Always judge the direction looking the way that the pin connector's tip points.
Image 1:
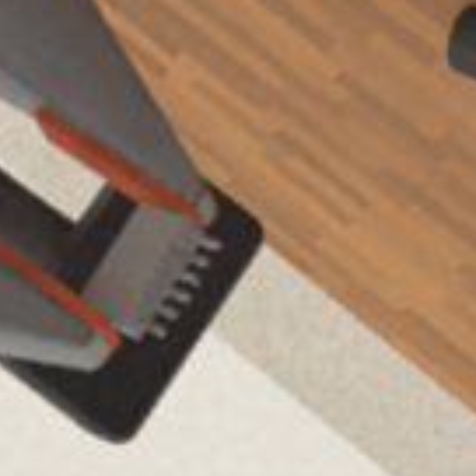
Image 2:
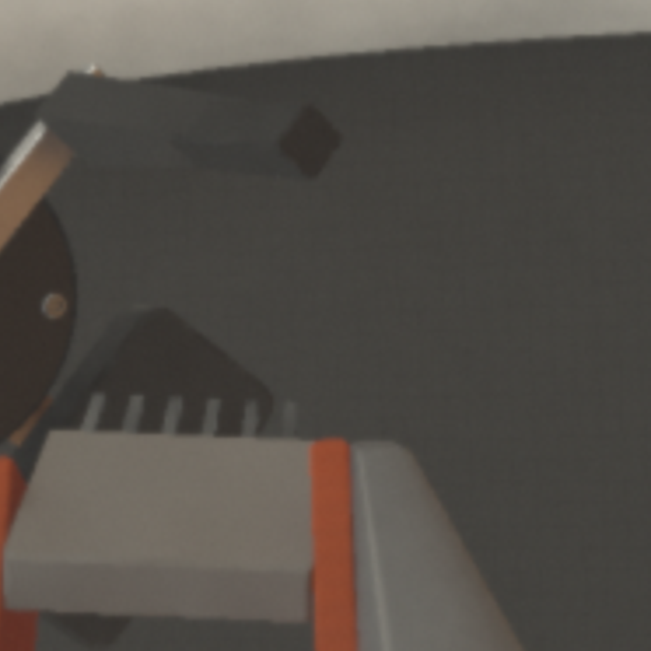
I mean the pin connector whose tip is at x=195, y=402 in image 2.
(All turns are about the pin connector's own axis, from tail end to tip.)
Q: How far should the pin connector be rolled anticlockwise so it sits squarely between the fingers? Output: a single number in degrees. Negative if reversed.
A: 6.1
